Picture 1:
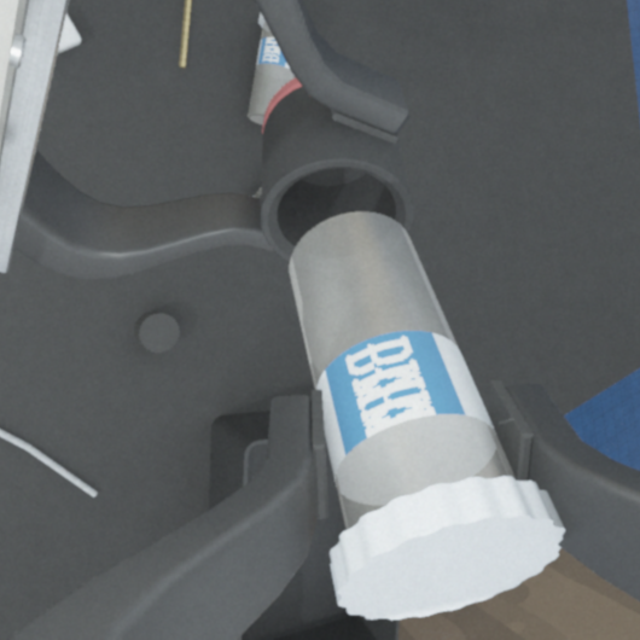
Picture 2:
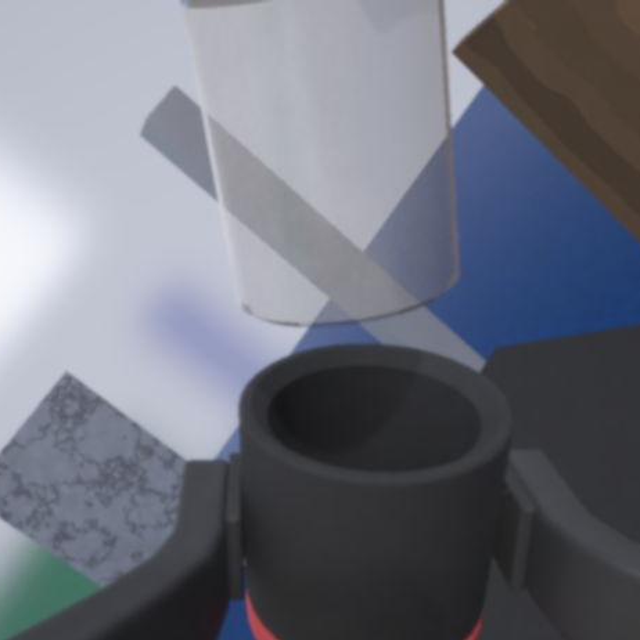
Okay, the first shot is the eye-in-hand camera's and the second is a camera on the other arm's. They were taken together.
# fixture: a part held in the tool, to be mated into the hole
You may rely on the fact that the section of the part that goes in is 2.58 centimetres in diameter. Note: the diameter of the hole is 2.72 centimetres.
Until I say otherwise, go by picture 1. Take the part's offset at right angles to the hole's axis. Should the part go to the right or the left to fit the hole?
It should go to the left.
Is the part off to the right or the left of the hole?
It's off to the right.
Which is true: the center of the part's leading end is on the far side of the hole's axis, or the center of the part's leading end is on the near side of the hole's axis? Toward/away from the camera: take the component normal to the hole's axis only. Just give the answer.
near side
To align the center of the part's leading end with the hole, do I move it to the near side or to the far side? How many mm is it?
far side, 3.3 mm
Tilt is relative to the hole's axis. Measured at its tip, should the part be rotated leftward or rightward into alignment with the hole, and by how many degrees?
Rightward, 8°
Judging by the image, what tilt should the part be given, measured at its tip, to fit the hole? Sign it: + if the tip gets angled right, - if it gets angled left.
8°
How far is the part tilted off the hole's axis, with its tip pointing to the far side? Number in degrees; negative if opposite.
+4
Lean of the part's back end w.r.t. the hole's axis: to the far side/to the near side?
near side
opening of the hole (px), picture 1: [337, 222]
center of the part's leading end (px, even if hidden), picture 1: [350, 259]
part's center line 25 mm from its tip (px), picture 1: [380, 350]
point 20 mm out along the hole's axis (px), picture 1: [342, 289]
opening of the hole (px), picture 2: [373, 400]
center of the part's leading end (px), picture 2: [346, 290]
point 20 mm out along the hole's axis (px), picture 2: [382, 248]
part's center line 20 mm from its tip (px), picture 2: [325, 112]
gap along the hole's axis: 15.0 mm
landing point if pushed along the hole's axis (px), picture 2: [343, 401]
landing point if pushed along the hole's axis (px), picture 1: [345, 210]
